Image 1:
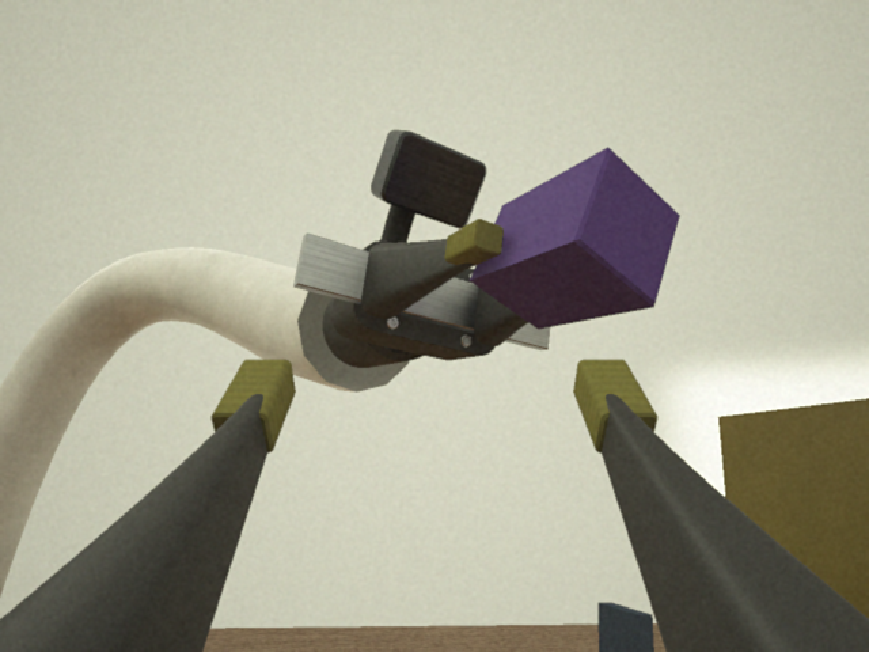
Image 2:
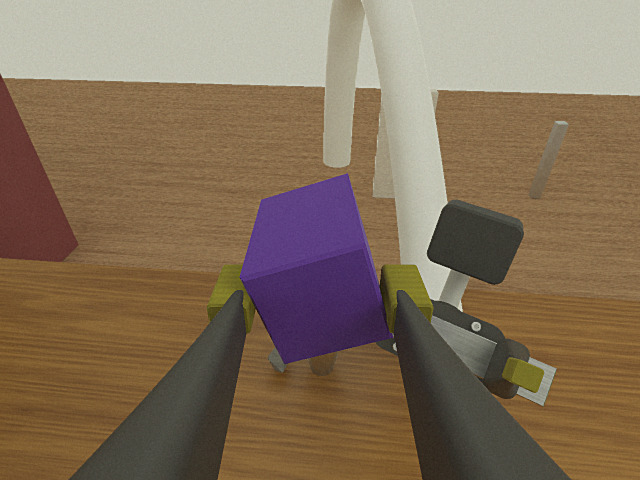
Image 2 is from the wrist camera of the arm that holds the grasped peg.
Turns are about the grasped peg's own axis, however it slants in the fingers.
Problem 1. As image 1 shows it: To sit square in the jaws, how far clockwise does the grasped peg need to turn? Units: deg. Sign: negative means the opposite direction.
-17
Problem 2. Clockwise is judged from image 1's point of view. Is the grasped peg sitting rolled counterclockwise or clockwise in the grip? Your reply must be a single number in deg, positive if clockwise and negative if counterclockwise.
+17
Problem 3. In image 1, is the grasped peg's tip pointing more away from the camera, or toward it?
Toward
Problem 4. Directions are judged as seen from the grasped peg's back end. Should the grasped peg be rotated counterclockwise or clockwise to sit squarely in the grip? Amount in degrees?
Clockwise, 17°
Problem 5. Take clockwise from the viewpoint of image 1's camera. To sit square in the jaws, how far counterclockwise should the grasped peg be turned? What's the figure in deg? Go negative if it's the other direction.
+17
